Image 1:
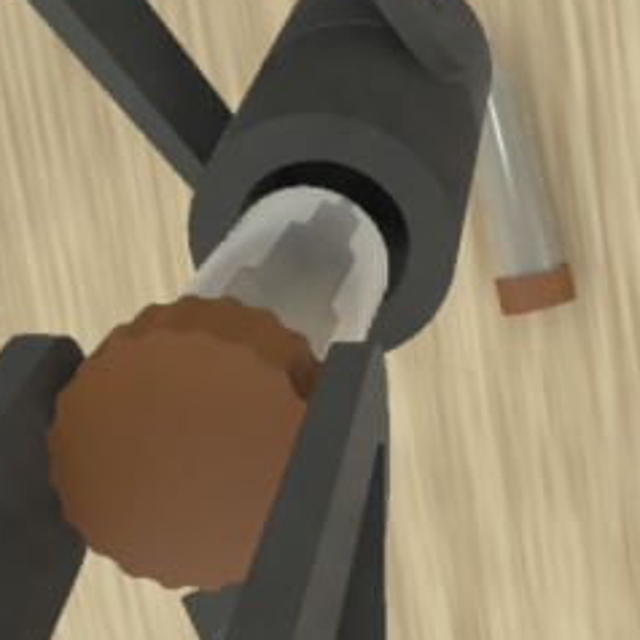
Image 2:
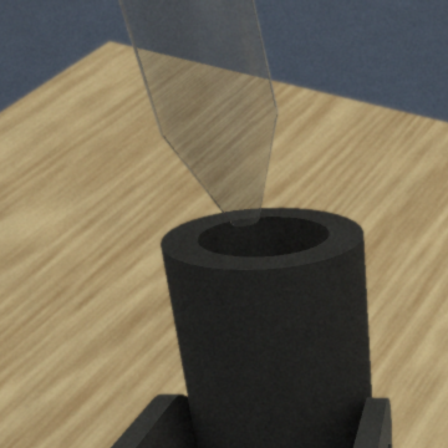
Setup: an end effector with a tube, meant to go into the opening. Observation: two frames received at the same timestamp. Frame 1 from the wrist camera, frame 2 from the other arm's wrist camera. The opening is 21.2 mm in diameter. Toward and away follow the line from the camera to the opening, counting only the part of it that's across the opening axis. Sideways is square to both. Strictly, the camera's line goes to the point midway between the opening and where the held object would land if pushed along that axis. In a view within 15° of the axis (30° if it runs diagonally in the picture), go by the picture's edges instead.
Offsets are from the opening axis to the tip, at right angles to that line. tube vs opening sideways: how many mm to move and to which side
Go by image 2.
2.7 mm, right

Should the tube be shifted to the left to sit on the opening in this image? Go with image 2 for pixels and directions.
No

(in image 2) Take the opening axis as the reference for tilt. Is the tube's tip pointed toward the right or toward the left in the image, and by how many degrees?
Toward the right, 7.1°

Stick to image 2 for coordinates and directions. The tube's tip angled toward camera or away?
away

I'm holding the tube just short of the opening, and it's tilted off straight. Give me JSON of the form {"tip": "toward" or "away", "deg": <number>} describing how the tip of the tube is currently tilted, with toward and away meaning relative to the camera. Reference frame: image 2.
{"tip": "away", "deg": 6.4}

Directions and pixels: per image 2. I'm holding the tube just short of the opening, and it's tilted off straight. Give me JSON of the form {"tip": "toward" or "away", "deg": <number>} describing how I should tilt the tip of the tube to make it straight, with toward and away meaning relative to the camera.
{"tip": "toward", "deg": 6.4}

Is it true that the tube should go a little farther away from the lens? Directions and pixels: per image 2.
Yes

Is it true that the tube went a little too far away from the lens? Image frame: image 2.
No

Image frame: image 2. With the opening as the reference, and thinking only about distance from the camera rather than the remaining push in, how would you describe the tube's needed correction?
Further from the camera
